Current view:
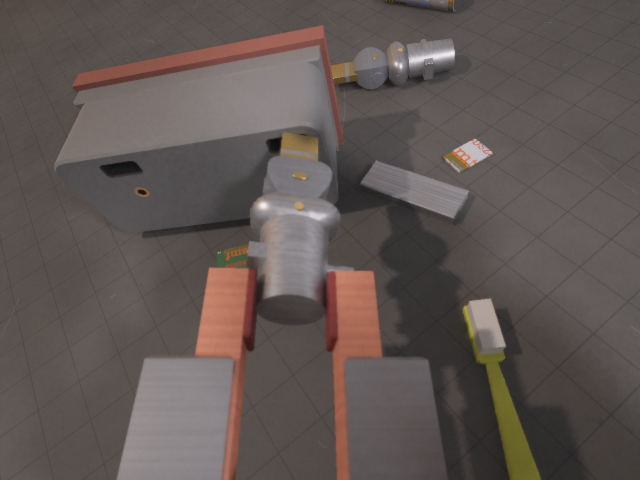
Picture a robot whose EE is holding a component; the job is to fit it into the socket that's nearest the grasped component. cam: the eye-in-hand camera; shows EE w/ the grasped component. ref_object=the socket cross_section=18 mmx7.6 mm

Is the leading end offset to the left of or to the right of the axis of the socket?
right

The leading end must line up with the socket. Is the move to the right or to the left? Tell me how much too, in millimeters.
left, 5 mm

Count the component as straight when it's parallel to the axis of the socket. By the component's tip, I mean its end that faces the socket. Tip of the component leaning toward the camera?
No

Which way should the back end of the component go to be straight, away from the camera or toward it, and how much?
Away from the camera, 7 degrees.

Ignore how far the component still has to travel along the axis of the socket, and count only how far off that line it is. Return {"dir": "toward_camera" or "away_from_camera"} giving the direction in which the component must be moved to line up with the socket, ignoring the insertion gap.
{"dir": "away_from_camera"}

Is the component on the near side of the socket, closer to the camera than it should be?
Yes

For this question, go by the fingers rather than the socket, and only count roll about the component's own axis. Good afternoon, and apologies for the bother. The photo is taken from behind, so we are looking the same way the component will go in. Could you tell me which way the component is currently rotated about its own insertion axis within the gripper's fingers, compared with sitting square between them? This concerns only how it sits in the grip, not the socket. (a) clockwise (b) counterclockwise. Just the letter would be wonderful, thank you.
a

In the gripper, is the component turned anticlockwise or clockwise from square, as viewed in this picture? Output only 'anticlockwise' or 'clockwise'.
clockwise

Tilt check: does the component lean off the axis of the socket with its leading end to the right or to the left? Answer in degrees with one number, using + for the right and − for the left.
1

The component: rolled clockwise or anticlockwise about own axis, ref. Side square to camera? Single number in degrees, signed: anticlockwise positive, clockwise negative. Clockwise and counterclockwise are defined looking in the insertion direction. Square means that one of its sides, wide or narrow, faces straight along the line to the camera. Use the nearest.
-6

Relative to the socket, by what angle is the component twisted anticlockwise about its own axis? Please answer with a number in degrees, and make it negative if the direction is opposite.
-22

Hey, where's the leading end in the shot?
(299, 139)

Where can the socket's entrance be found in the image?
(288, 143)

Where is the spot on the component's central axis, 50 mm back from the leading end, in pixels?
(295, 224)

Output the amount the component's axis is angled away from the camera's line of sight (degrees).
36°

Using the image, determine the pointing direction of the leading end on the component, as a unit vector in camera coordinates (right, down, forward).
[0.00, -0.77, 0.63]

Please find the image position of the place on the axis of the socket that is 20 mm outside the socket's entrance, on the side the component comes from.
(286, 177)

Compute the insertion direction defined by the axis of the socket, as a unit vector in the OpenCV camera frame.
[-0.01, -0.84, 0.54]

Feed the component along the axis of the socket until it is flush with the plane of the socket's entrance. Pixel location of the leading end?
(299, 135)
